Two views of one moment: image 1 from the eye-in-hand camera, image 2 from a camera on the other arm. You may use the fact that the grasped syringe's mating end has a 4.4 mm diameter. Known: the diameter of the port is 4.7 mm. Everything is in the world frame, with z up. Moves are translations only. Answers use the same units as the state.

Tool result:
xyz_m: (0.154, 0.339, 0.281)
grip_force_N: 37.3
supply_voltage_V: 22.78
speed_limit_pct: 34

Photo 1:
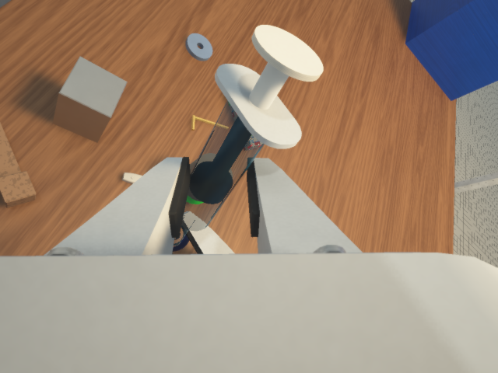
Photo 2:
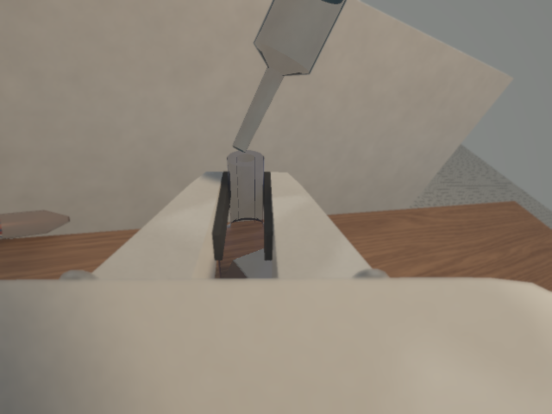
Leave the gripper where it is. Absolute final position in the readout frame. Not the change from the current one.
(0.154, 0.339, 0.281)
